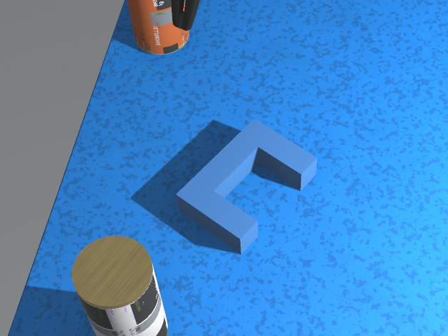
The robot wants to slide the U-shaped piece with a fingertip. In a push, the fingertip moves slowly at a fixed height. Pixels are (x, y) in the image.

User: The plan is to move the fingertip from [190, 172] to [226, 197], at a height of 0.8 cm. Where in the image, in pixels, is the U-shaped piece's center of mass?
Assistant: [241, 180]

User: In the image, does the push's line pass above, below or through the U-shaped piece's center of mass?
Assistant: Below it

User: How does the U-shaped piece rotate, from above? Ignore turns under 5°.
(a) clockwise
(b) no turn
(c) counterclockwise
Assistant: c
